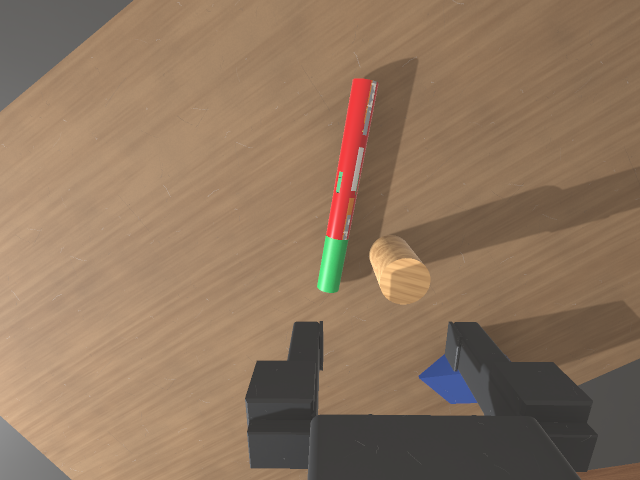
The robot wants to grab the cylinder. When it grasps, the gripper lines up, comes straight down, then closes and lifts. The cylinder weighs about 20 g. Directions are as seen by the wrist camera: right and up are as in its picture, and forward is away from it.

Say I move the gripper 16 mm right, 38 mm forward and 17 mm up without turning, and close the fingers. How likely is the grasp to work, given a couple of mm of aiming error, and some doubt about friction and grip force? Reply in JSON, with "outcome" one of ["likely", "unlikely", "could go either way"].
{"outcome": "could go either way"}

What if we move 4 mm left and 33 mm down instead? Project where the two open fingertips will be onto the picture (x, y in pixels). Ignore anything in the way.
(315, 398) and (438, 398)

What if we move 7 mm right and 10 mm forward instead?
(334, 332) and (451, 332)
